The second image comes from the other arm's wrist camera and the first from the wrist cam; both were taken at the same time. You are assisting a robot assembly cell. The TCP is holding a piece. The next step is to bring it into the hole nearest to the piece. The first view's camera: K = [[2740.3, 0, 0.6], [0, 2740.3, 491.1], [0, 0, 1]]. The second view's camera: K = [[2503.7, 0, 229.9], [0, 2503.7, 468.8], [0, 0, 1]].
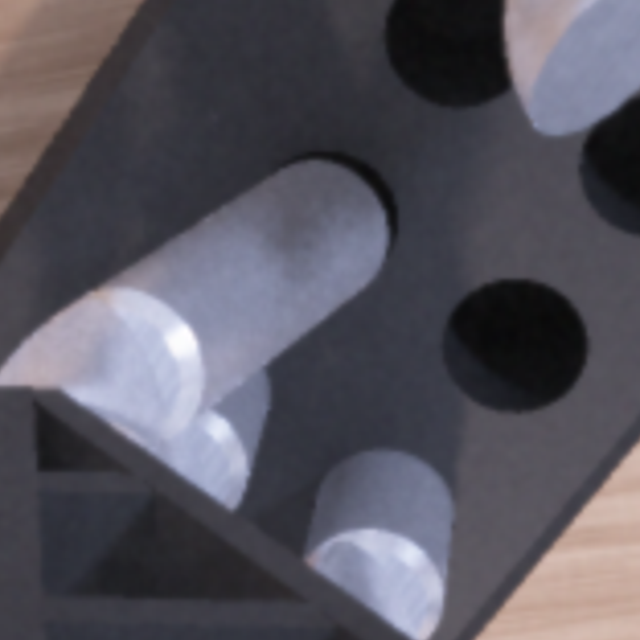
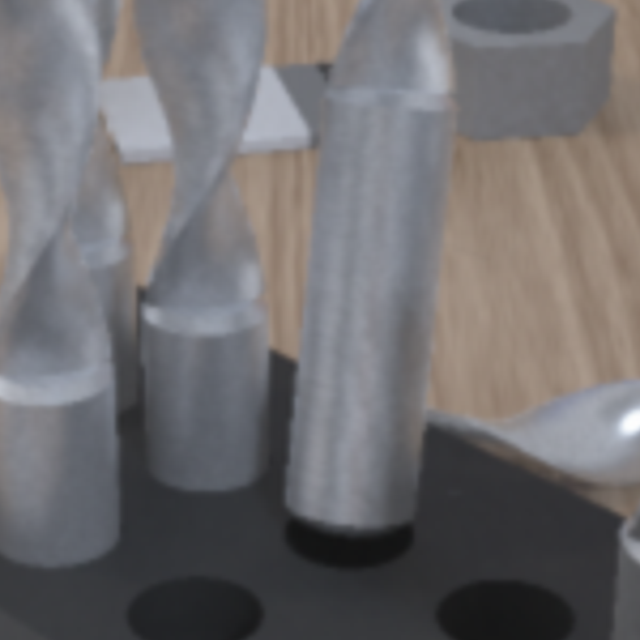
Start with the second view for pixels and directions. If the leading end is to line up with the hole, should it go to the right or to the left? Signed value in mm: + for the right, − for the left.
0.0
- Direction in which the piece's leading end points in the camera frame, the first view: [0.46, -0.34, 0.82]
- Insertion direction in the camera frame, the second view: [0.01, 0.86, 0.50]
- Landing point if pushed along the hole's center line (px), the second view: [348, 534]
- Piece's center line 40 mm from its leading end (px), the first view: [97, 388]
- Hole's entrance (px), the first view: [325, 220]
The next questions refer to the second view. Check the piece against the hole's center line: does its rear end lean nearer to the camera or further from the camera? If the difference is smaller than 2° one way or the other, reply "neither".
Further
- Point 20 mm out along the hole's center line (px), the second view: [352, 324]
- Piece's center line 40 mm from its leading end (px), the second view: [396, 45]
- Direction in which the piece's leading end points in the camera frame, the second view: [-0.08, 0.96, 0.25]
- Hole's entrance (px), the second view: [348, 534]
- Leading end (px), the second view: [348, 520]
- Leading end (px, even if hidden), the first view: [325, 226]
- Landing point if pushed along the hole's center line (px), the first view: [326, 221]
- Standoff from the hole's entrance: 1.4 mm
